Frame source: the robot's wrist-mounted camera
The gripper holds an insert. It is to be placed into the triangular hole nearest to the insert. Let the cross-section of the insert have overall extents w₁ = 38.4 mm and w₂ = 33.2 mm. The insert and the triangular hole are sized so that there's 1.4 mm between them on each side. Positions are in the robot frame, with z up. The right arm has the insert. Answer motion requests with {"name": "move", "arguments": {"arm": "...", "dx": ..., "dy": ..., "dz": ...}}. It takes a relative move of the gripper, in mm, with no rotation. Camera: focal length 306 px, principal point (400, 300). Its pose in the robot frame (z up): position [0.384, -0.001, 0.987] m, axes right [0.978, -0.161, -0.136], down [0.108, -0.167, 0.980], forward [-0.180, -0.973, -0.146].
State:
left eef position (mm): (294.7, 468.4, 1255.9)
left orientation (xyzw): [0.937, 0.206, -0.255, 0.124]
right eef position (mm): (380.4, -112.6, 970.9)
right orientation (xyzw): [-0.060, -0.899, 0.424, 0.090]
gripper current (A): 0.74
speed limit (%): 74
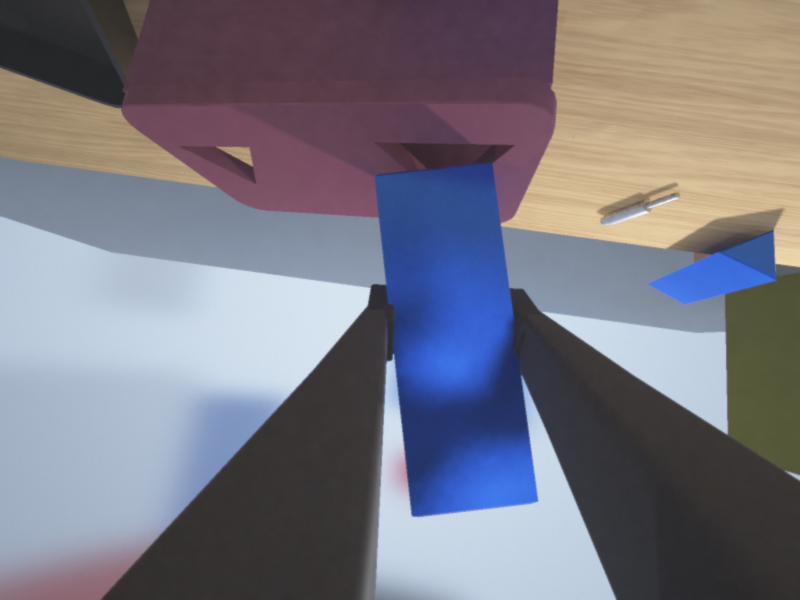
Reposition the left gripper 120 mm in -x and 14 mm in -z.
{"name": "move", "arguments": {"arm": "left", "dx": -120.0, "dy": 0.0, "dz": -14.0}}
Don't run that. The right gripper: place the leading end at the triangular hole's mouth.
{"name": "move", "arguments": {"arm": "right", "dx": 4.4, "dy": 3.4, "dz": -3.5}}
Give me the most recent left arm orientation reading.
[0.937, 0.206, -0.255, 0.124]
